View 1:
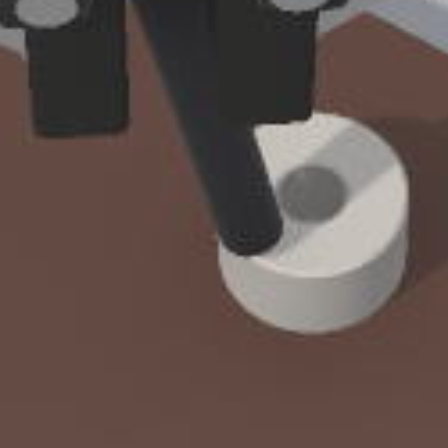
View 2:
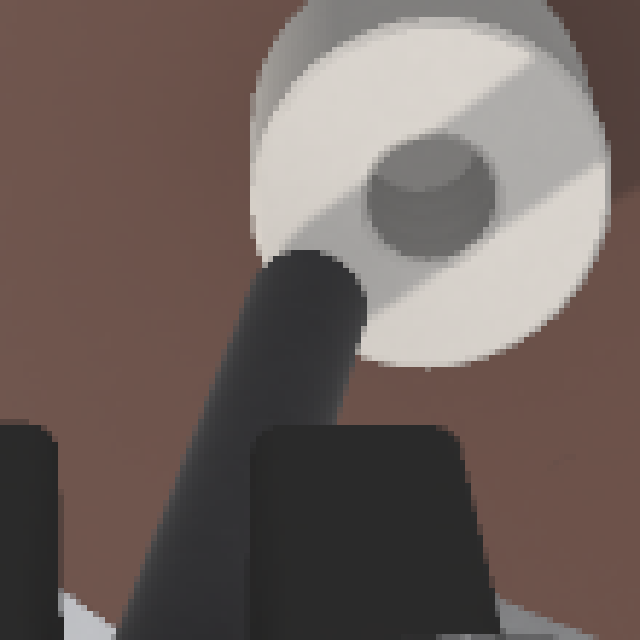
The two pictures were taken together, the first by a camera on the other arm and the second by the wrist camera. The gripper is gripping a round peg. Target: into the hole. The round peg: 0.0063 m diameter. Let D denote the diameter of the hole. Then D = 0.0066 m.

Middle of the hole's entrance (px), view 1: [312, 191]
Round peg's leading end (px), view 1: [250, 227]
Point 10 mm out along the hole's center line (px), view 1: [311, 137]
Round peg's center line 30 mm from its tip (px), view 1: [193, 62]
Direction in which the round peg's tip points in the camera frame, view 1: [0.12, 0.48, 0.87]
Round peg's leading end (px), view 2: [307, 307]
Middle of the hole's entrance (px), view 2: [431, 202]
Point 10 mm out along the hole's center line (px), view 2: [442, 277]
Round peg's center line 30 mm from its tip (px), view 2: [213, 586]
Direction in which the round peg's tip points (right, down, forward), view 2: [0.16, -0.57, 0.81]
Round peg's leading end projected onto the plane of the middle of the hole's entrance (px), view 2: [306, 289]
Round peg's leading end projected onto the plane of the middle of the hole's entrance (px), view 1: [251, 240]
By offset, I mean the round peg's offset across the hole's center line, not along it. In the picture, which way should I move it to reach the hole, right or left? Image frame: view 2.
right
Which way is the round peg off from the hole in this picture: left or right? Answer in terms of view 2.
left
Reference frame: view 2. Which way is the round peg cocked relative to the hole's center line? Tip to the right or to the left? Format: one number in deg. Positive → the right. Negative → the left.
8
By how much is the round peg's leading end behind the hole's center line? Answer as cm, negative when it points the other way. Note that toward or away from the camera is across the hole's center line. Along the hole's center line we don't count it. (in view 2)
0.4
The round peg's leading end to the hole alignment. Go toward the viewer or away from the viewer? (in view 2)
Toward
